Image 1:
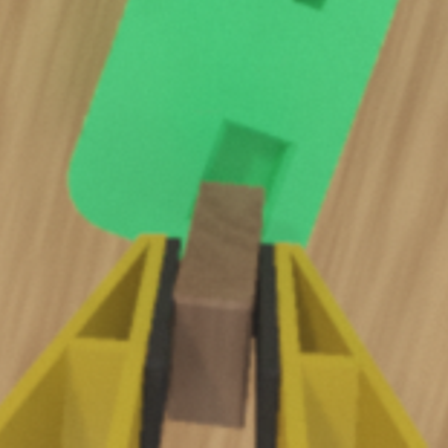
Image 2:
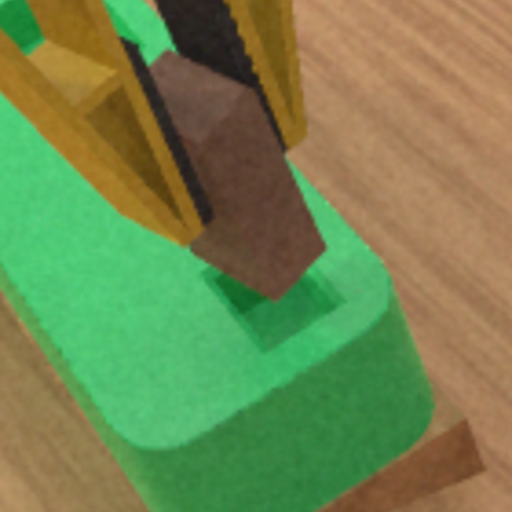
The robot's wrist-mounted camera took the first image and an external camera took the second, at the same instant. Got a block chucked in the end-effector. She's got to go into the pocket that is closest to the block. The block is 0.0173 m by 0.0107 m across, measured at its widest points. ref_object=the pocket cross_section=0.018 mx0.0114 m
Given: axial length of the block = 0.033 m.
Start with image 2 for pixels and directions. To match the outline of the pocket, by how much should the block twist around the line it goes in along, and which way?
Clockwise, 16°.
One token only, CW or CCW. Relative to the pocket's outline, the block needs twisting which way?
CW
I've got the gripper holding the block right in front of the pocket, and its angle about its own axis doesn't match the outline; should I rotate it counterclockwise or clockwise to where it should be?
Rotate it 16° clockwise.
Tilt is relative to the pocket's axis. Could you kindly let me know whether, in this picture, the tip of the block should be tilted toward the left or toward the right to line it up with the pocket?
The tip should be tilted toward the left.
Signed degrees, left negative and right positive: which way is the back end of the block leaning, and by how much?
-3°
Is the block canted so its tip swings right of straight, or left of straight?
Right
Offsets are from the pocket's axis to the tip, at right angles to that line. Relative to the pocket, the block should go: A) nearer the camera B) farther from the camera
B
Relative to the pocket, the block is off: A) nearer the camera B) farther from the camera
A
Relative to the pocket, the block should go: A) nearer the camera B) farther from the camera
B
